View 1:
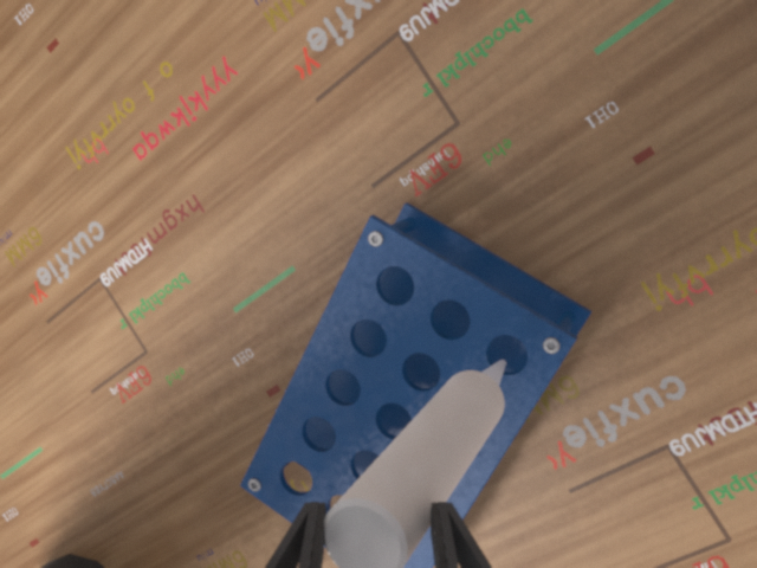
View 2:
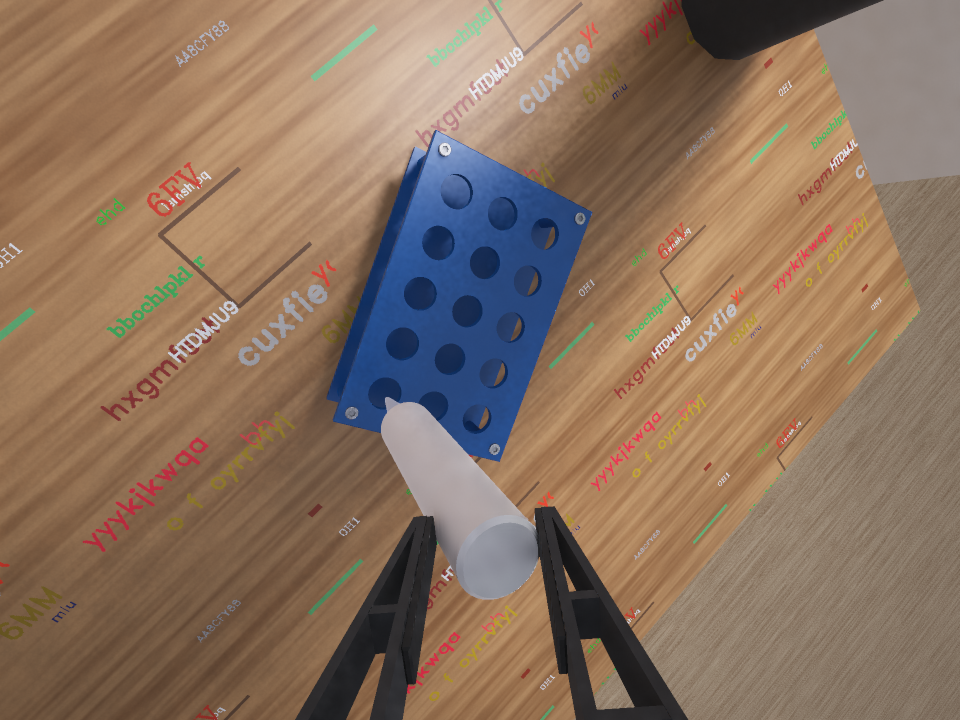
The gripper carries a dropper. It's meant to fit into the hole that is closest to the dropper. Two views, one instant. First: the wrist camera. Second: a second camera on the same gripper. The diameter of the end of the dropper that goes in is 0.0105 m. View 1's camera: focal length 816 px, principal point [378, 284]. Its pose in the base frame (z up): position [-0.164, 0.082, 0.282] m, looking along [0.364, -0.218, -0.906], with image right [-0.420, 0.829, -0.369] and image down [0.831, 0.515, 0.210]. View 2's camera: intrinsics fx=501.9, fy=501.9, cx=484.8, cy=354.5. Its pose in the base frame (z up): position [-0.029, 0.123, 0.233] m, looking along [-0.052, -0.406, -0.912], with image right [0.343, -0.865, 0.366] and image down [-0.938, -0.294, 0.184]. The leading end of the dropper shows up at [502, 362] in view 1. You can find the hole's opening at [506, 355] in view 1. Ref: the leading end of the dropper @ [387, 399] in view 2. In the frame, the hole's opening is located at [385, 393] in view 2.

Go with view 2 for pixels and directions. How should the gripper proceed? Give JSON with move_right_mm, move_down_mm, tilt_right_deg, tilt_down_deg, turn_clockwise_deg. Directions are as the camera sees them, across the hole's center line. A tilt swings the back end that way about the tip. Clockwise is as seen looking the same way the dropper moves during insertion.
{"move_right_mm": 0.6, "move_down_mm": -0.1, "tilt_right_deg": 0, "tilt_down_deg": 0, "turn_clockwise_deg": 0}
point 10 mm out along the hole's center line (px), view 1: [499, 364]
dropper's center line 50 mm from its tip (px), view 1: [456, 421]
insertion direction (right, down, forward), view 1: [0.37, -0.21, 0.91]
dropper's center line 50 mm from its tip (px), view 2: [419, 444]
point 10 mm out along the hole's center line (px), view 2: [389, 400]
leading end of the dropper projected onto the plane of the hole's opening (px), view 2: [383, 394]
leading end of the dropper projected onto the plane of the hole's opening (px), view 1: [508, 355]
